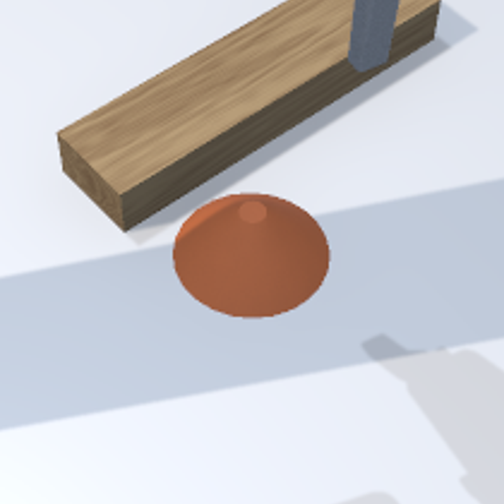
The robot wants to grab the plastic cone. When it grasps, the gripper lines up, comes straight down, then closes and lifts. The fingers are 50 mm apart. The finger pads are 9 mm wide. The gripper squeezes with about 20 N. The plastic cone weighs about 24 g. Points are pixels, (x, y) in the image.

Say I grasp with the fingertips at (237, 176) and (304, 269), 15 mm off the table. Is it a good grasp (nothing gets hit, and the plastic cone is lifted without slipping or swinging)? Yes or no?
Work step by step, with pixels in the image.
Way in: clear.
The fingers overlap it by 9 mm from their tips.
They meet a corner or a slope.
That's too steep for friction to hold.
Answer: No
